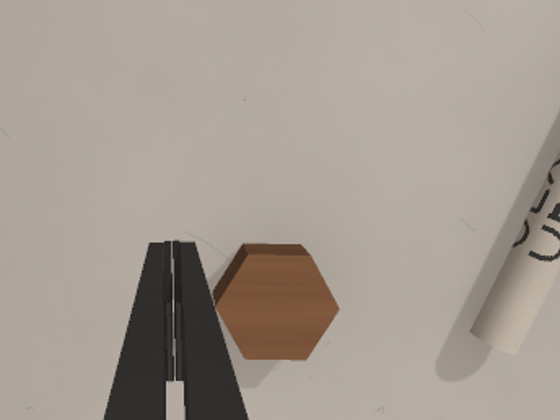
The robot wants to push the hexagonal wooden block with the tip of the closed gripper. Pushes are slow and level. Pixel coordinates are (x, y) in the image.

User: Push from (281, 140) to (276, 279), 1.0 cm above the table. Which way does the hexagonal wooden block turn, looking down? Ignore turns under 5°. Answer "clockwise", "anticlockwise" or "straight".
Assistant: straight

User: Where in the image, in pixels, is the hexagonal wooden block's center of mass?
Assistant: (273, 300)

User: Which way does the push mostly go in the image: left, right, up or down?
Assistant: down
